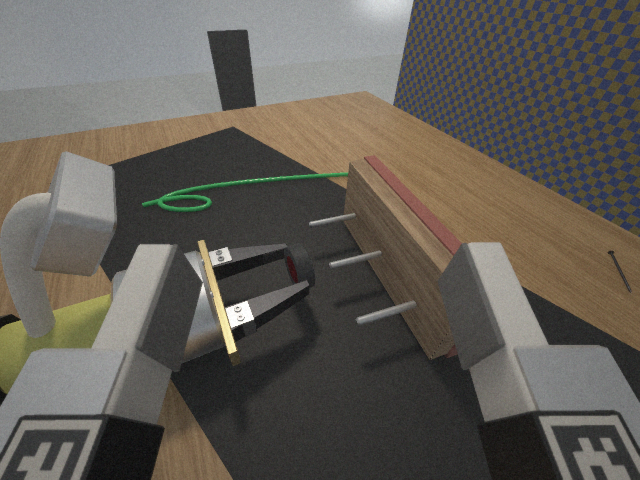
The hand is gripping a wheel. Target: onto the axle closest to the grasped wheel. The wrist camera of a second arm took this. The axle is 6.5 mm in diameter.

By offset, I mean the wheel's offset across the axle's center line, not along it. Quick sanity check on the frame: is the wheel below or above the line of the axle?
Above

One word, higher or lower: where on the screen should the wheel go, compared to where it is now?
lower

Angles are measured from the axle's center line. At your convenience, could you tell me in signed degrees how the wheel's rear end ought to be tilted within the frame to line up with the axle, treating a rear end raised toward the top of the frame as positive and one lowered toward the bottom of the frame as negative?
+5°

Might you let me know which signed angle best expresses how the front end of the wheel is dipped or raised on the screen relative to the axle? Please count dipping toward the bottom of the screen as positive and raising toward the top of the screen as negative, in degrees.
-5°

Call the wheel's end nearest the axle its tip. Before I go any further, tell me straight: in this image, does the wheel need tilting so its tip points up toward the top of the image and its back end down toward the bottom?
No

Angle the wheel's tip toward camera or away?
toward

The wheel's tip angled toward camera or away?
away

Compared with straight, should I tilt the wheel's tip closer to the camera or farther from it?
Closer to the camera.
